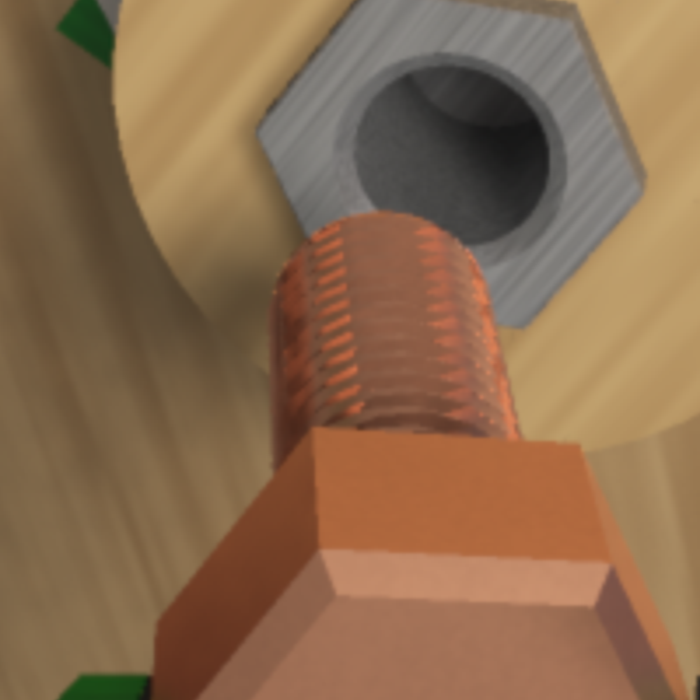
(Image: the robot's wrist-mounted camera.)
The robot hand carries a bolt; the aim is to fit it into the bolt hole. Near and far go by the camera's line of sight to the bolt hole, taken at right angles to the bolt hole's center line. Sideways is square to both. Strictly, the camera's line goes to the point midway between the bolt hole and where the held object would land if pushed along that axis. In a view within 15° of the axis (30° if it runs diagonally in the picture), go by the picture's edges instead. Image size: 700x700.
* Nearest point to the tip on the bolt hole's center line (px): (399, 312)
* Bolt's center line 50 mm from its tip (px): (416, 596)
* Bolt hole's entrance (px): (449, 165)
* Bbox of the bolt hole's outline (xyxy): [351, 71, 548, 255]

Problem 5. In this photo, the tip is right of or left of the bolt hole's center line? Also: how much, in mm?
Left, 1.7 mm

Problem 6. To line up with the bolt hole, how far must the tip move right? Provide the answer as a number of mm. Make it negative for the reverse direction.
1.7
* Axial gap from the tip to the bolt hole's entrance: 36.3 mm
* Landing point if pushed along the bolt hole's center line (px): (433, 161)
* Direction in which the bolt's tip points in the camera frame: [-0.20, -0.41, 0.89]
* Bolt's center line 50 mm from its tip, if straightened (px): (272, 603)

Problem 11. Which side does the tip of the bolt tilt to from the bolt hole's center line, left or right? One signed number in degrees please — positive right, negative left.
-11
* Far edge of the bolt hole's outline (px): (419, 249)
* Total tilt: 12°
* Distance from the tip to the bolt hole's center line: 1.8 mm
